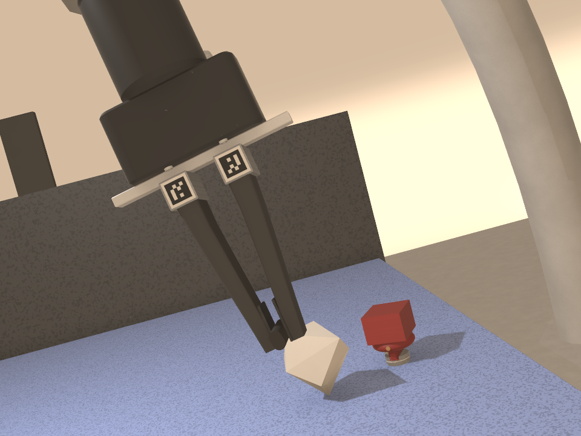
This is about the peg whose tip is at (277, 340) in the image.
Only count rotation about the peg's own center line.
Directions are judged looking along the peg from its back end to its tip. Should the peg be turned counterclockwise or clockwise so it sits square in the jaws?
Counterclockwise
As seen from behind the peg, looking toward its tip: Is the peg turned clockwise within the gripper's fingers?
Yes
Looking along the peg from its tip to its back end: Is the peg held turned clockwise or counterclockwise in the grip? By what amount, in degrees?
Counterclockwise, 8°
